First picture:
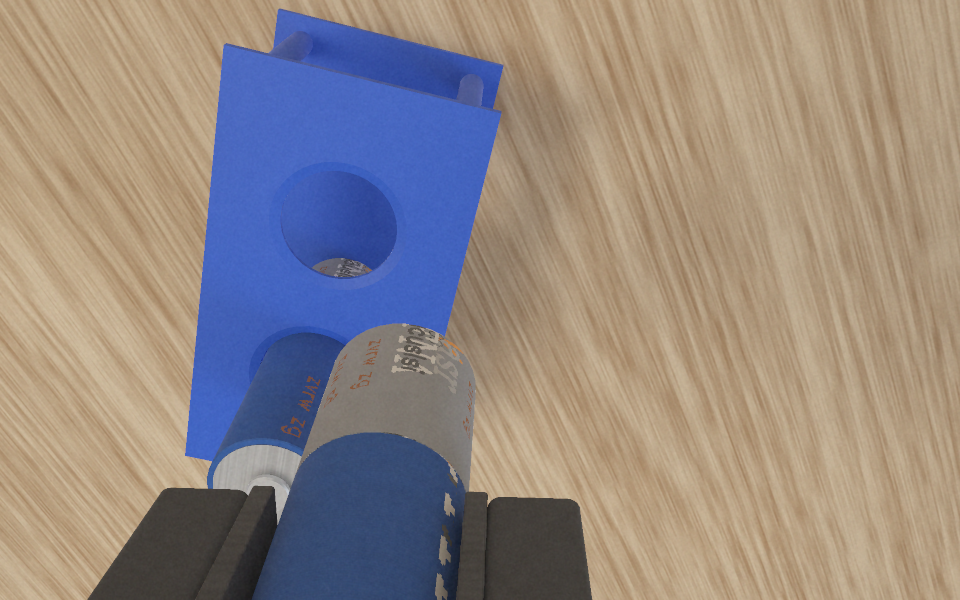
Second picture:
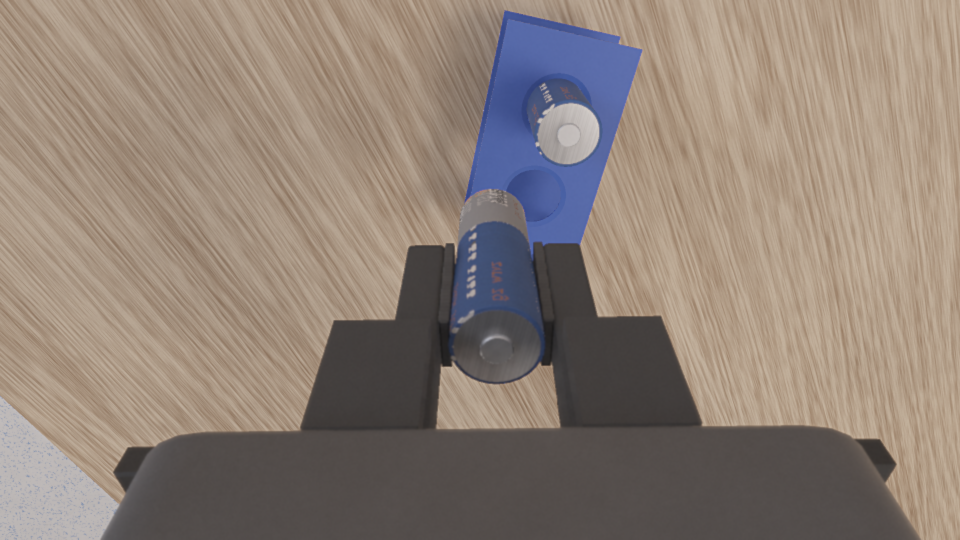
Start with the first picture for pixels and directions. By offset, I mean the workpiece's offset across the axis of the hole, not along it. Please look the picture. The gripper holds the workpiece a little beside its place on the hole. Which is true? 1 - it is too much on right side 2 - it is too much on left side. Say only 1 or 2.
1
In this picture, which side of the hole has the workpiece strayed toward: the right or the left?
It has strayed toward the right.
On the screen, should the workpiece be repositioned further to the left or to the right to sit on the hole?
It should be repositioned further to the left.
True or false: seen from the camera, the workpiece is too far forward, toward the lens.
False
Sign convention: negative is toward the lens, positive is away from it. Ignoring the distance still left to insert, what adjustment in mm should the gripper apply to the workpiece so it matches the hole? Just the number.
-2.1
